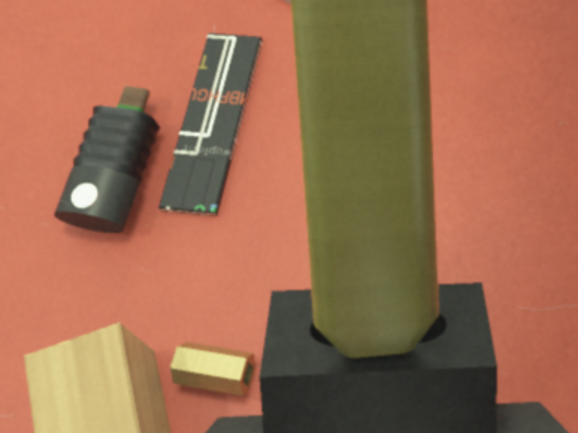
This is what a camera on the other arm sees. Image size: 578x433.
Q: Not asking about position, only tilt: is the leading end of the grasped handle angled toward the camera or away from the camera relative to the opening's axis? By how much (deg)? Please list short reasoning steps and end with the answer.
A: If it were straight, the grasped handle would be seen about 56° from end-on
It's seen about 61° from end-on
Its back end leans 61 - 56 = 5° away from the camera, so its leading end points toward the camera
Answer: Toward, 5°
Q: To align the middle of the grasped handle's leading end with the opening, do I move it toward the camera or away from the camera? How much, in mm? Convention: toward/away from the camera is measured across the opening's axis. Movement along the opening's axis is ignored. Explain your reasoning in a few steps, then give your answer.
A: Leading end at (378, 347), opening at (378, 326)
Gap along the axis ≈ 0.9 mm
Pushed straight in, it lands at (378, 354)
Its miss has a component of 28.2 px toward the camera
Scale that way ≈ 4.8 px/mm
Offset = 28.2 / 4.8 = 5.9 mm
Answer: Away, 5.9 mm
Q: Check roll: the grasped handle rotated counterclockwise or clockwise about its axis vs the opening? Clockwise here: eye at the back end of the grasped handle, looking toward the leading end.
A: Counterclockwise
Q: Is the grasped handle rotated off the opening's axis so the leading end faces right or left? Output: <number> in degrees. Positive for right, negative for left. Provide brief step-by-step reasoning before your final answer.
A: Leading end at (378, 347)
30 mm back along its center line: (365, 99)
If it were straight, that would be at (371, 108)
The difference has a component of 6.6 px left
At about 9.37 px/mm, that's 6.6 / 9.37 = 0.7 mm
Its back end leans asin(0.7 / 30) = 1° that way, so its leading end points right
Answer: 1
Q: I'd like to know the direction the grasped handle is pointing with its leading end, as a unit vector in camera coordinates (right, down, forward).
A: [0.03, 0.96, 0.28]
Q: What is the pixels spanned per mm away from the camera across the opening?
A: 4.6
